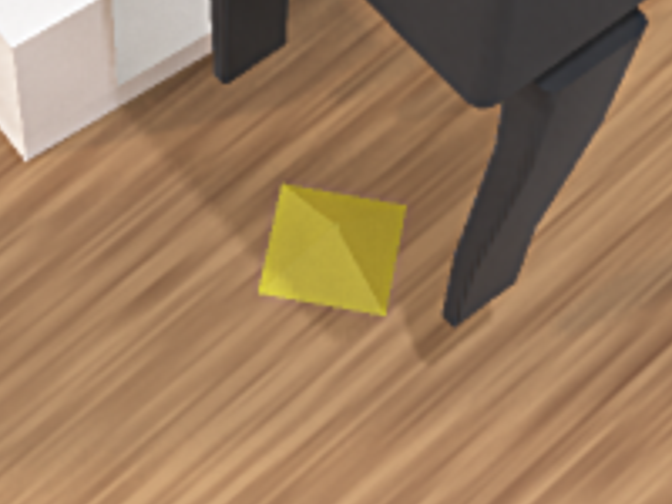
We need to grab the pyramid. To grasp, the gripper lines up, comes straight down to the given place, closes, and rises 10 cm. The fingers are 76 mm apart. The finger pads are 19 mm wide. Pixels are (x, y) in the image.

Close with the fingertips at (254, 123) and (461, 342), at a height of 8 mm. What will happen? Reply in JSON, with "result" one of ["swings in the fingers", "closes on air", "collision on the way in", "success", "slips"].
{"result": "slips"}
